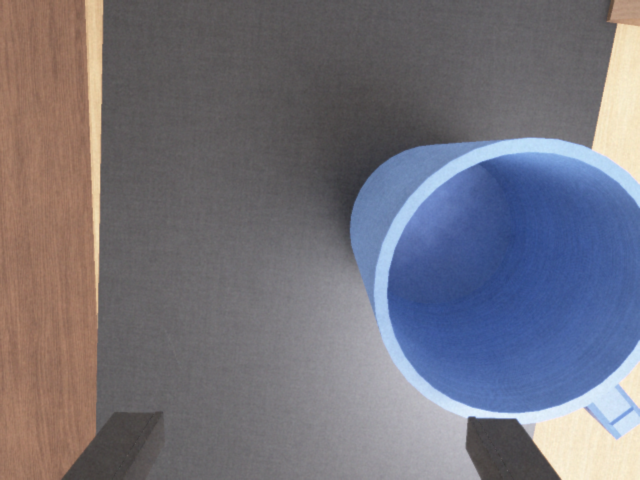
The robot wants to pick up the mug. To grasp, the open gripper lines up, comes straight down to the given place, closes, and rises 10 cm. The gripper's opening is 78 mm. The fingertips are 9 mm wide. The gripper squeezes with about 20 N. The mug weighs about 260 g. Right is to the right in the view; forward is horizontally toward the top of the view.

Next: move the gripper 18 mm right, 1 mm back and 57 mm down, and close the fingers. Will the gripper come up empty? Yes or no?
Yes

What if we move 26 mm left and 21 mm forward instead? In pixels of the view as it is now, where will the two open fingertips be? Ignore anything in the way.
(56, 350) and (367, 355)

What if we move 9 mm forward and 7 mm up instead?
(152, 410) and (477, 415)

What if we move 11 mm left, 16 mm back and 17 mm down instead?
(150, 443) and (409, 447)
